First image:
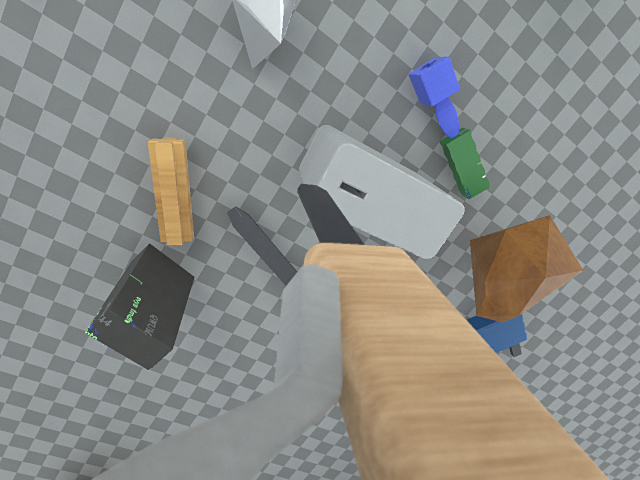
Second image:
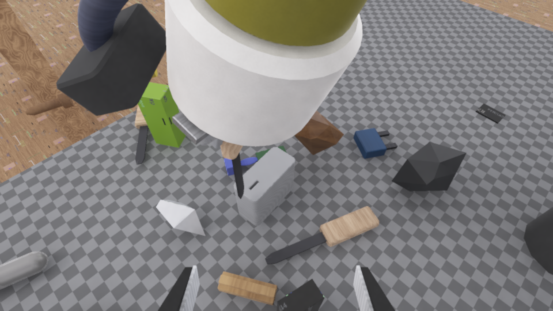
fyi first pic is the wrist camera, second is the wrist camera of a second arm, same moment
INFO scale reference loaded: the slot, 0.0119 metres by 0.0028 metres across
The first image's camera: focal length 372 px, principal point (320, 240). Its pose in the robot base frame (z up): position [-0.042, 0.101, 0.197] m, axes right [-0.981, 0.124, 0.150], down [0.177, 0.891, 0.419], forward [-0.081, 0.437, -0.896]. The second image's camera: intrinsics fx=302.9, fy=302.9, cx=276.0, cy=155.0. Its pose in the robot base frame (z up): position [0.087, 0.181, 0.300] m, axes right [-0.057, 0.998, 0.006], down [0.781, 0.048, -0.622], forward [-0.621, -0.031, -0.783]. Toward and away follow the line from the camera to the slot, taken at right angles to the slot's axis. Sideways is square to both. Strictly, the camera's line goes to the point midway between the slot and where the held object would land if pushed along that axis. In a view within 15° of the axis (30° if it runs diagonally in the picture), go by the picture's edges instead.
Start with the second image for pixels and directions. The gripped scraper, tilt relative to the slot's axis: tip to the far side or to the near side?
Near side
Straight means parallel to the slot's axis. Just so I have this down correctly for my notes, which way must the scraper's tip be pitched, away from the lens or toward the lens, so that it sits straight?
Away
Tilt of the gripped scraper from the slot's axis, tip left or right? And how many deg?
0.0°
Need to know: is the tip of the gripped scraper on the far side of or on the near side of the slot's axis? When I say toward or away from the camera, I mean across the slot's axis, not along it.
Near side
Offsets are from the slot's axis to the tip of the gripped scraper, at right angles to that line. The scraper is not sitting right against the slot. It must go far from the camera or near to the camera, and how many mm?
Far from the camera, by 16 mm.
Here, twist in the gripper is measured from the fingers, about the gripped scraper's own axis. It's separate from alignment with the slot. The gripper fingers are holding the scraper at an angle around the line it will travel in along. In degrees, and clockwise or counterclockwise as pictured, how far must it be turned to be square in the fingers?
19.7 degrees, clockwise
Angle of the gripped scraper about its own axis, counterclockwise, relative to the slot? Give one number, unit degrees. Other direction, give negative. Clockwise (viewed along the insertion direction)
19.7
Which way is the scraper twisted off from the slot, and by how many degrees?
Counterclockwise, 19.7°
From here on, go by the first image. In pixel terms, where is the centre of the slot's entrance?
(353, 191)
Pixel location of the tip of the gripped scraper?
(308, 185)
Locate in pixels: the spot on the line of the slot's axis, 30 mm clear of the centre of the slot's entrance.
(373, 217)
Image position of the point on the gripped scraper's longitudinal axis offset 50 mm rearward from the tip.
(339, 238)
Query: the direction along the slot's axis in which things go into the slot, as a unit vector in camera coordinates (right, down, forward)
[-0.15, -0.42, 0.90]
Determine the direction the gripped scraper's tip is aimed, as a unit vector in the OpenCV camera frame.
[-0.18, -0.40, 0.90]
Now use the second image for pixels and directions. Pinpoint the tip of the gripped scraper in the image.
(241, 196)
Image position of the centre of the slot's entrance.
(254, 184)
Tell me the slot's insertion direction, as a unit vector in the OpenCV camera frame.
[-0.01, 0.62, 0.78]
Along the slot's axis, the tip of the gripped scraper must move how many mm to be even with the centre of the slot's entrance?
9 mm
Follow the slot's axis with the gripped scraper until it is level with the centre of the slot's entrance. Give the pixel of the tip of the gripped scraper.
(242, 201)
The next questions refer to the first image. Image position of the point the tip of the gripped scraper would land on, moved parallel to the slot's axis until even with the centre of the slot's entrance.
(305, 178)
